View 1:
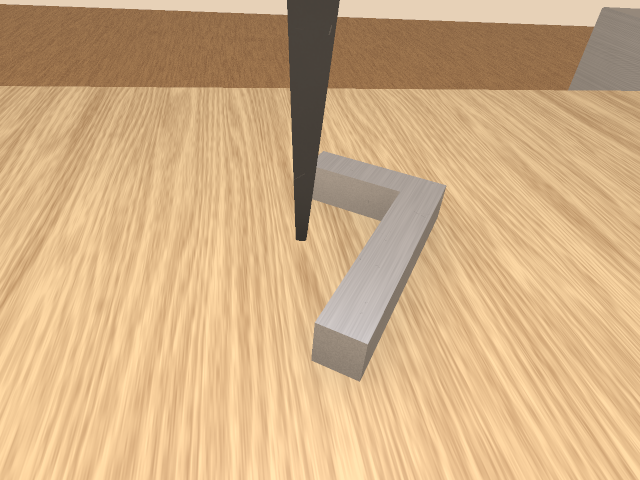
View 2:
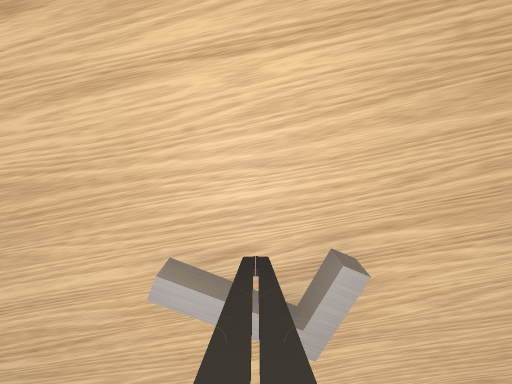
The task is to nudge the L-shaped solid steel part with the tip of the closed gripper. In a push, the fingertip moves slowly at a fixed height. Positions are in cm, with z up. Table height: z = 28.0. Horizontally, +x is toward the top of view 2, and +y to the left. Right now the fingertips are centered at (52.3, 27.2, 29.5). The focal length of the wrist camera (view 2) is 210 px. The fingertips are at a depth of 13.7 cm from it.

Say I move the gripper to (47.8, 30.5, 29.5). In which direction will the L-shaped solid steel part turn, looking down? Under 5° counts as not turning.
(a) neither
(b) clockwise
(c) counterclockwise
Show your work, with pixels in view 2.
The push goes from (255, 259) to (208, 316).
In view 2, it goes mostly down.
The center of mass is at (268, 304).
The push's line passes left of the center of mass.
Pushing down, left of the center of mass, turns it counterclockwise.
Answer: c
